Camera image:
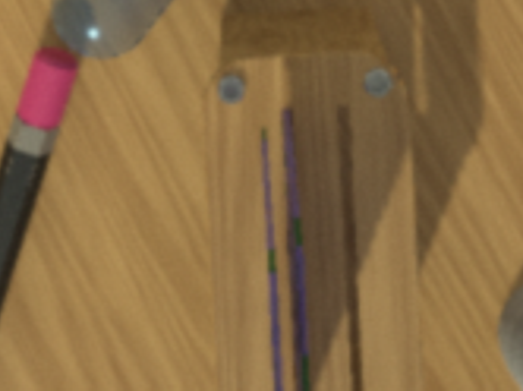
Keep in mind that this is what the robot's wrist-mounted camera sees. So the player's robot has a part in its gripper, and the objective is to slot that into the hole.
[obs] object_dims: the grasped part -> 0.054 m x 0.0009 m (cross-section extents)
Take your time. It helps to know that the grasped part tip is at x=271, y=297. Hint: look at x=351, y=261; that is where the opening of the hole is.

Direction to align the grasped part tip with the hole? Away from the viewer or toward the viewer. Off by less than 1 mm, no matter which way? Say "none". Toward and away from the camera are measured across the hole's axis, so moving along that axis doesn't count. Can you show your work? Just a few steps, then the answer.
Tip at x=271, y=297, hole at x=351, y=261
Gap along the axis ≈ 13.3 mm
Pushed straight in, it lands at x=270, y=259
Its miss has a component of 10.8 px toward the viewer
Scale that way ≈ 5.65 px/mm
Offset = 10.8 / 5.65 = 1.9 mm
So: away

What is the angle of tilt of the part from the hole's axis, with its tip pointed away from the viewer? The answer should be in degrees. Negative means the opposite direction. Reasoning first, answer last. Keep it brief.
If it were straight, the part would be seen about 27° from end-on
It's seen about 16° from end-on
Its back end leans 27 - 16 = 11° toward the viewer, so its tip points away from the viewer
So: 11

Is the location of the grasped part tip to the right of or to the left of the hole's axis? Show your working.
Tip at x=271, y=297, hole at x=351, y=261
Gap along the axis ≈ 13.3 mm
Pushed straight in, it lands at x=270, y=259
Its miss has a component of 80.1 px to the left
Scale that way ≈ 5.63 px/mm
Offset = 80.1 / 5.63 = 14.2 mm
So: left
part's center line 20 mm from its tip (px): x=274, y=337
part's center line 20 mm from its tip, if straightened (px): x=275, y=363
